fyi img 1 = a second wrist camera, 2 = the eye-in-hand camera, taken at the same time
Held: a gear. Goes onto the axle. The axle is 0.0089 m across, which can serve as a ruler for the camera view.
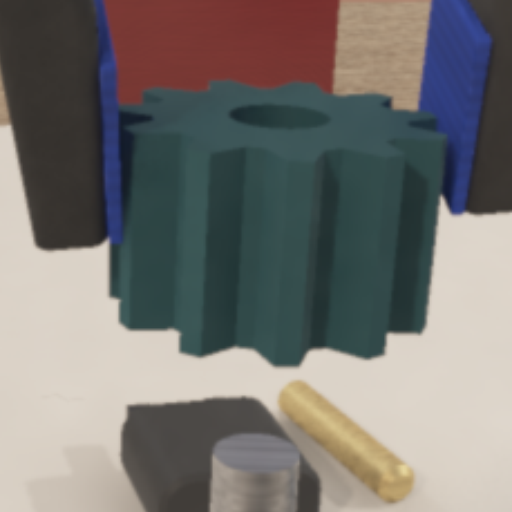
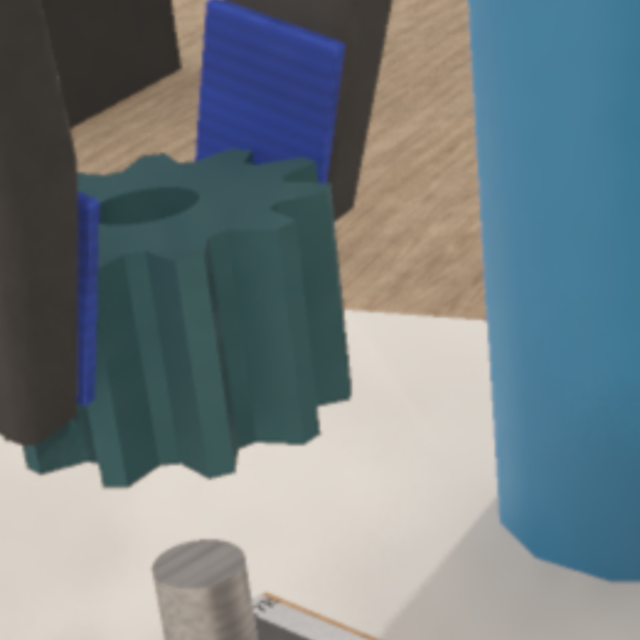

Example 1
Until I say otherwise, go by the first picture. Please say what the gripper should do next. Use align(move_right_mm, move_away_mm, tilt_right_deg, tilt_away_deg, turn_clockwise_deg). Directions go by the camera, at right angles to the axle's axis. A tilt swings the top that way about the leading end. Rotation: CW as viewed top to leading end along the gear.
align(-0.2, 0.2, 0, 0, 0)
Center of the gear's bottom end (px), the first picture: (267, 304)
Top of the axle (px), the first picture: (256, 452)
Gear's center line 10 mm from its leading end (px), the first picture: (273, 206)
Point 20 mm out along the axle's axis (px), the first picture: (267, 269)
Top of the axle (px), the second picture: (198, 563)
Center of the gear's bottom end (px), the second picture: (175, 405)
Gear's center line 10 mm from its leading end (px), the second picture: (158, 301)
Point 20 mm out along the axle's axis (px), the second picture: (166, 370)
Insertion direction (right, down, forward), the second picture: [0.18, 0.88, 0.43]
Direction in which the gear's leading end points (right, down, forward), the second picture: [0.18, 0.88, 0.43]
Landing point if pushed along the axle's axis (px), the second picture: (201, 563)
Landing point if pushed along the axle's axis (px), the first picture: (258, 453)
